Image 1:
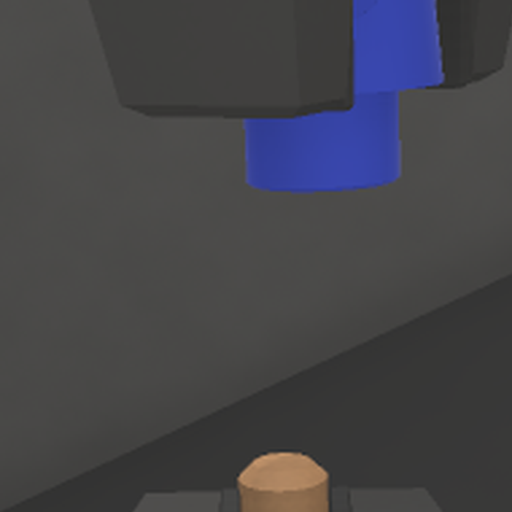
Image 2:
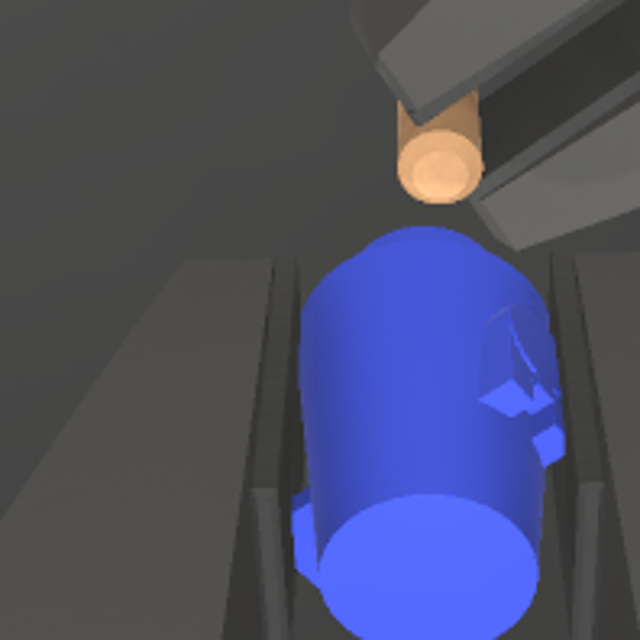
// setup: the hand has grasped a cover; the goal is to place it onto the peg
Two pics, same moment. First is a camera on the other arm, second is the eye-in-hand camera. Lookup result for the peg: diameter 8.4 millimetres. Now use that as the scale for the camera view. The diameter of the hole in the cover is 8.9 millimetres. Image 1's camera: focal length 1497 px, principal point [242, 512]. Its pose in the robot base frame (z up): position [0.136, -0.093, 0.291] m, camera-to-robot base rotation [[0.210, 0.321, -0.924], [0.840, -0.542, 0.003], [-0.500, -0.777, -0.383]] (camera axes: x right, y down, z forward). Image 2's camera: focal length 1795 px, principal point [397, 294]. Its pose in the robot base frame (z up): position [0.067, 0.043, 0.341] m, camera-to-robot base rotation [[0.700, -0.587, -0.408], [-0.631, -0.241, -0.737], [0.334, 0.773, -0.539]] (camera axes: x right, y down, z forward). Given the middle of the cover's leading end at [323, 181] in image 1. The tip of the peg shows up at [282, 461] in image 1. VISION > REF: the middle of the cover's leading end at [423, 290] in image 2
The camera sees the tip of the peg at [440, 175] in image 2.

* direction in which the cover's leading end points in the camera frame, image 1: [0.04, 0.94, 0.34]
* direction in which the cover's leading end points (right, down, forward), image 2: [0.00, -0.57, 0.82]
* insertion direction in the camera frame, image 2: [0.00, -0.57, 0.82]
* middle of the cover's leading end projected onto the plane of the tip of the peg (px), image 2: [420, 139]
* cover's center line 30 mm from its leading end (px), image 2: [427, 530]

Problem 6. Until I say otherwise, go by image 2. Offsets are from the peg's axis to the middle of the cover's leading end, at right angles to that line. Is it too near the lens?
Yes

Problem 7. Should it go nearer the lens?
No

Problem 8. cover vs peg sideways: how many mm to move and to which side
1.8 mm, right
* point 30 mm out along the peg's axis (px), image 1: [270, 134]
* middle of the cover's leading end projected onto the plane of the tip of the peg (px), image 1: [330, 461]
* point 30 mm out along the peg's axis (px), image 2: [446, 359]
